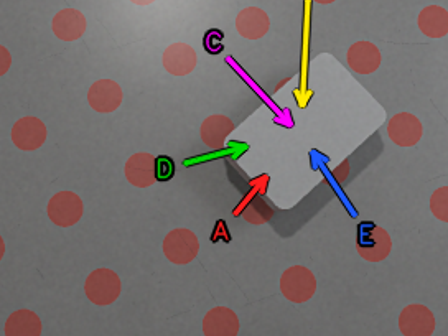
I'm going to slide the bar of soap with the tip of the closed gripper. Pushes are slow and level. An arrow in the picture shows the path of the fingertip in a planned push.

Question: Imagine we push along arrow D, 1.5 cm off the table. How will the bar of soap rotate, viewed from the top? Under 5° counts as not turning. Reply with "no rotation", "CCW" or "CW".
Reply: no rotation
